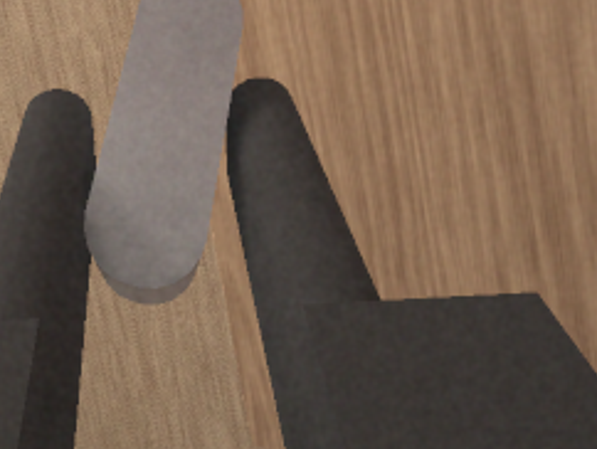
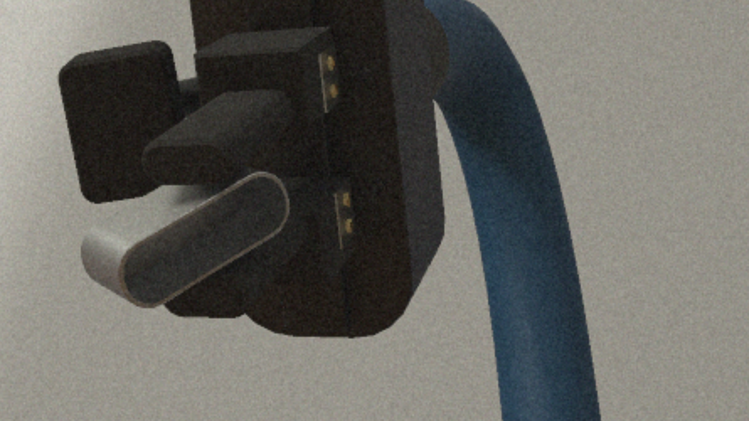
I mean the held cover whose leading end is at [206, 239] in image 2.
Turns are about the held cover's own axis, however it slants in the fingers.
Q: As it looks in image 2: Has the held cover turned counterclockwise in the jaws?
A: Yes

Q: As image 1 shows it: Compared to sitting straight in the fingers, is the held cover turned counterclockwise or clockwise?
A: Clockwise

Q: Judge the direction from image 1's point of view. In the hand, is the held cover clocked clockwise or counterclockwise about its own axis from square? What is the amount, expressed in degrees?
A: 16 degrees clockwise
